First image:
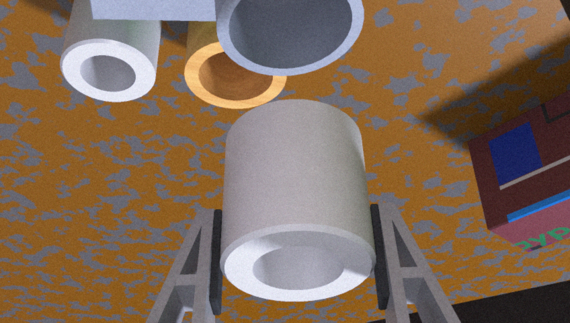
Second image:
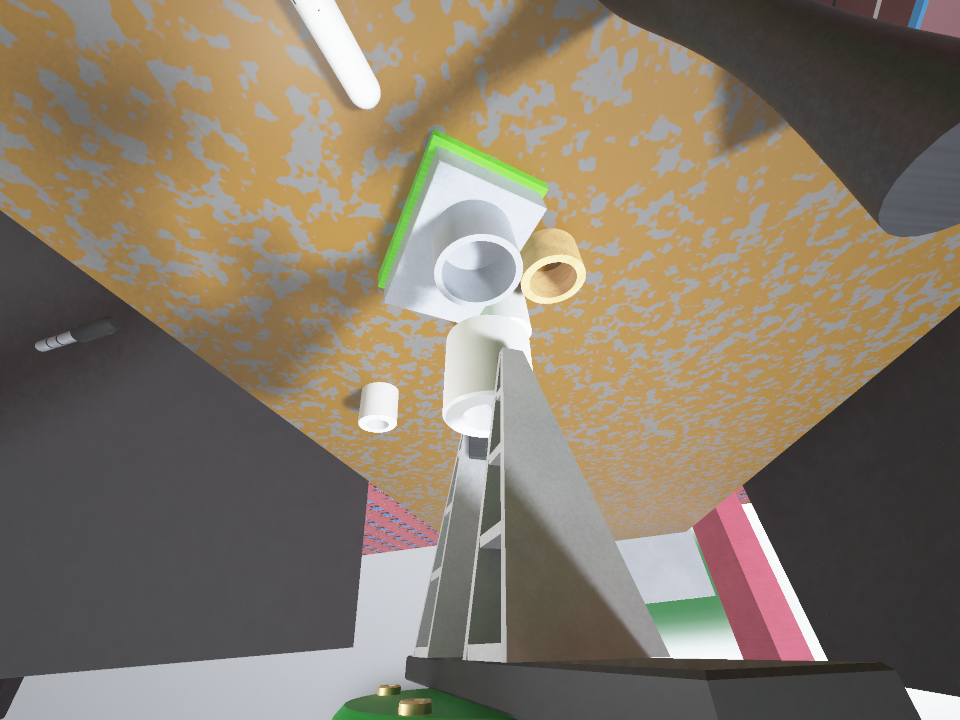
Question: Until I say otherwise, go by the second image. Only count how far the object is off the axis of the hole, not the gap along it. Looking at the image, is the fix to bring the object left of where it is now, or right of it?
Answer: The fix is to bring it right.
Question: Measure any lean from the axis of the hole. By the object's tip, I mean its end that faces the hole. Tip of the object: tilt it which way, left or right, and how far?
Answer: 7° to the left
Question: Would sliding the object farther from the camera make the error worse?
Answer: Yes
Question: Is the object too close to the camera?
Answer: No.
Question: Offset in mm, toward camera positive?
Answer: -3.1 mm
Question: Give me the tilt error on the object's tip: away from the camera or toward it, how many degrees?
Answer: Toward the camera, 3°
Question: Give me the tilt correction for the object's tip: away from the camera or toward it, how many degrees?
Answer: Away from the camera, 3°
